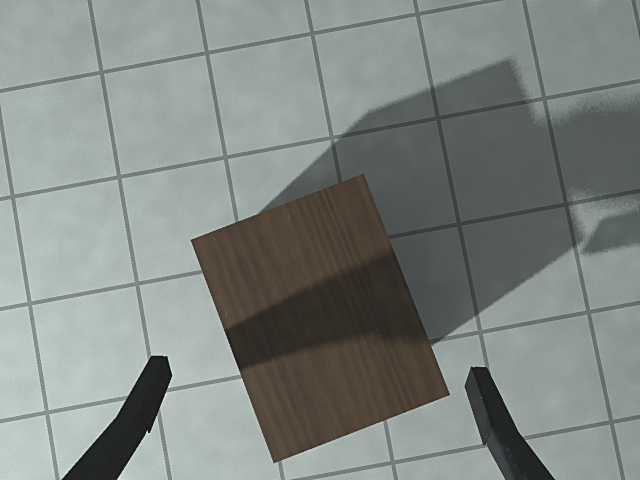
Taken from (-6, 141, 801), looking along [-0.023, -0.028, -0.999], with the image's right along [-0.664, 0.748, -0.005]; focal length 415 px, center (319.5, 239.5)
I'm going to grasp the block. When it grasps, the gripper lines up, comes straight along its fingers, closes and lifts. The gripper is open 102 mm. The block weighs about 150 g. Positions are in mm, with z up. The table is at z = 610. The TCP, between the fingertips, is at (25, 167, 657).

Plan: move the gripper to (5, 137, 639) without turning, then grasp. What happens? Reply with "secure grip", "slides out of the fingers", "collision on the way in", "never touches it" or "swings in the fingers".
secure grip
